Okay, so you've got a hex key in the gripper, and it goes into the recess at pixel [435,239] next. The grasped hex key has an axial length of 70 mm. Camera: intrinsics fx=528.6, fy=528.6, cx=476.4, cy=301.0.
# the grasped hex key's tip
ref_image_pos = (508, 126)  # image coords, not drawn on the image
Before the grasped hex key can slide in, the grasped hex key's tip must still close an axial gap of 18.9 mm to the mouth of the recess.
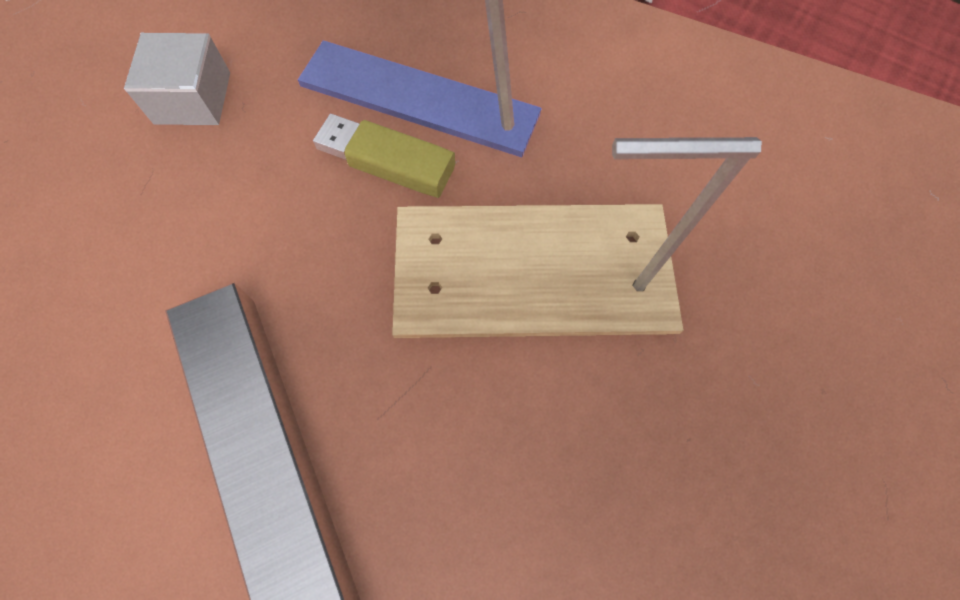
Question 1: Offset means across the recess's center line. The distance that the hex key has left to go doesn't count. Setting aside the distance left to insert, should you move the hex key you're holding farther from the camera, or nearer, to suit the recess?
Nearer
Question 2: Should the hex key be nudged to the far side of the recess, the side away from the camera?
No
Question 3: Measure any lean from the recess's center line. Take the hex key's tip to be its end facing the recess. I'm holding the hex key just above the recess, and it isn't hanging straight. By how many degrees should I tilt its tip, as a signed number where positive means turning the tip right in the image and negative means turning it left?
-8°
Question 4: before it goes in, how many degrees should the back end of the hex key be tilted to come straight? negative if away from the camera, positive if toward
-6°
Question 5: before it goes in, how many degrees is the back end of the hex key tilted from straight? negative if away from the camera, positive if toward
+6°
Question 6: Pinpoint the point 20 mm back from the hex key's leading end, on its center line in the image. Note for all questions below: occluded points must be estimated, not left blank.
(502, 80)
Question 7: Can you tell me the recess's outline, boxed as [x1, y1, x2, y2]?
[428, 233, 442, 244]
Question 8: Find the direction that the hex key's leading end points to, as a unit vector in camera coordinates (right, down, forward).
[0.12, 0.26, 0.96]
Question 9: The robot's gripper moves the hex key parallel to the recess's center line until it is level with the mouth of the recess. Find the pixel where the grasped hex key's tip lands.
(504, 165)
